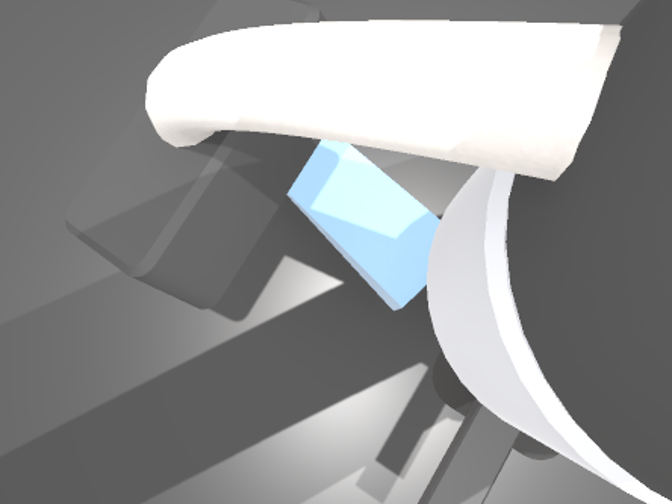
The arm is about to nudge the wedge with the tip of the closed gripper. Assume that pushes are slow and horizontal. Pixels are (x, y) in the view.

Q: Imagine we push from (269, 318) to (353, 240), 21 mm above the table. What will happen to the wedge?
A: It slides along with almost no turn.
